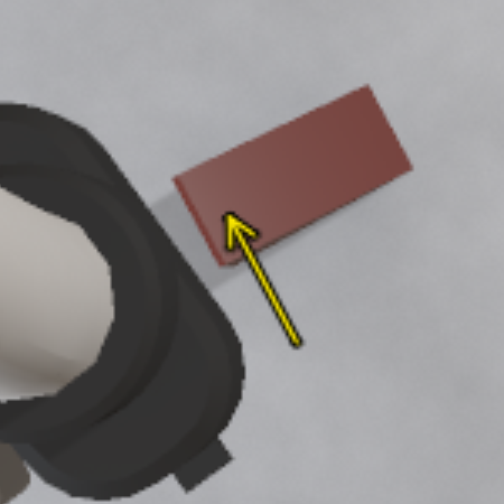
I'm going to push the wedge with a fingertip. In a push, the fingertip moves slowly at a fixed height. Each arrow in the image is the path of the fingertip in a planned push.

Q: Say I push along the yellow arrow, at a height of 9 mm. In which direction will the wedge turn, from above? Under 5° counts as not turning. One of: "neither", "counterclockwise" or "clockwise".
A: clockwise
